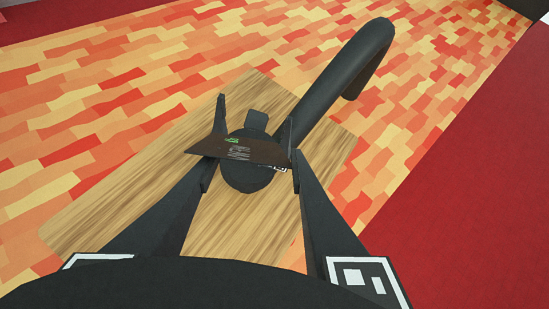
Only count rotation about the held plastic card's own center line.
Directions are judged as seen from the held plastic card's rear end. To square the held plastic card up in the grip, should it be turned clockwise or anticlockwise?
anticlockwise

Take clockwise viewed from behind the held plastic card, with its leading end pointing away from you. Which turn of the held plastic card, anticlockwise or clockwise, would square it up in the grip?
anticlockwise

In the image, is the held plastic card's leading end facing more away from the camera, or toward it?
away

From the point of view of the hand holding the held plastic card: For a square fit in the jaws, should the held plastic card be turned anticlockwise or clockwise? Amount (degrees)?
9.7° anticlockwise
